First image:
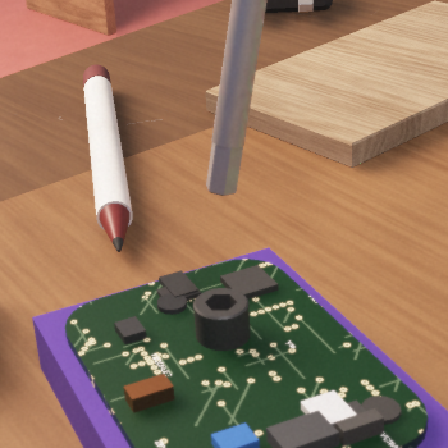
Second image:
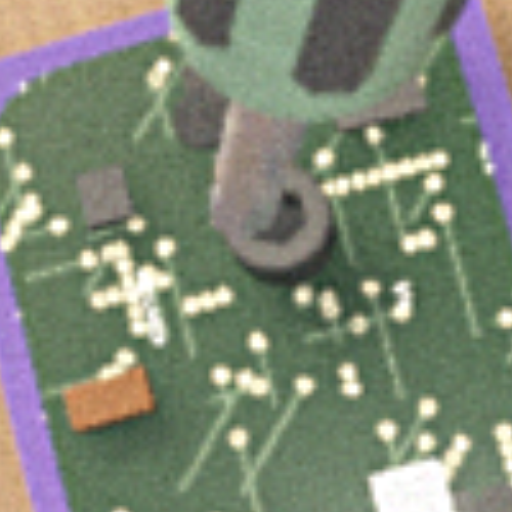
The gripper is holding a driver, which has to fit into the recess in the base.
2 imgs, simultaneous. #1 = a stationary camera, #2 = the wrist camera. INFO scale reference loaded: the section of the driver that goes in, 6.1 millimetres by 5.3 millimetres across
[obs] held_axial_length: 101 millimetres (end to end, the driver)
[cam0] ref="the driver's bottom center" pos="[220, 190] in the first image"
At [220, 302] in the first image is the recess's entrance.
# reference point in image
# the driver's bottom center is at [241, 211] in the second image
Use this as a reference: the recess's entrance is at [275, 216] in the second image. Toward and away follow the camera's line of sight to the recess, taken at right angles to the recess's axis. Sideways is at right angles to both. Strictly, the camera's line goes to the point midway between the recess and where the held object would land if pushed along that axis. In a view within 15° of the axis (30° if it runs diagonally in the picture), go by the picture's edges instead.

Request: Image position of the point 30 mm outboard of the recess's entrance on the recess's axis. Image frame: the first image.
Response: [212, 176]
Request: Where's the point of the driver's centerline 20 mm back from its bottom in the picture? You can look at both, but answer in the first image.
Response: [235, 91]
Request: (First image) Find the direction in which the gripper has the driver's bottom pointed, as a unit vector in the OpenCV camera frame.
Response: [-0.08, 0.92, 0.39]
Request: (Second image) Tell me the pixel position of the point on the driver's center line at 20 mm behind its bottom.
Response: [262, 135]
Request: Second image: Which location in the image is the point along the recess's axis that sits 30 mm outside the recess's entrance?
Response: [240, 133]
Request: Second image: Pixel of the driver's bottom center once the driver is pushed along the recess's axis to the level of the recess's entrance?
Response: [277, 285]
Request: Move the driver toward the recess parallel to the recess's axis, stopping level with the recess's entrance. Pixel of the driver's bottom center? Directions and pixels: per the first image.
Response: [229, 322]
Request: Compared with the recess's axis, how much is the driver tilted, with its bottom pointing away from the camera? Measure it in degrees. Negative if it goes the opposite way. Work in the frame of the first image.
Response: -4.9
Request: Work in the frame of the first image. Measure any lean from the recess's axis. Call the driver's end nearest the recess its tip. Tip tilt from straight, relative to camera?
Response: 4.9° toward the camera.
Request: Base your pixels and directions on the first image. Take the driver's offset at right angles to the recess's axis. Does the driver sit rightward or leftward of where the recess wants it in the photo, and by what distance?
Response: Rightward, 1 mm
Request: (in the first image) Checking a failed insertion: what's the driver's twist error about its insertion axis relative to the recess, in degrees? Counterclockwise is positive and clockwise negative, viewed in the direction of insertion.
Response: -16.1°
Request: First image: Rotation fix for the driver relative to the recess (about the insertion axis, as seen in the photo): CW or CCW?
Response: CCW
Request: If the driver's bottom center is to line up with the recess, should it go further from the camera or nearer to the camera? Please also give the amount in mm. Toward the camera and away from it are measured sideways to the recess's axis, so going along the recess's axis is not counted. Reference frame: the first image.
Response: 7 mm further
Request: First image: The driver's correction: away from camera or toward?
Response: Away from the camera.
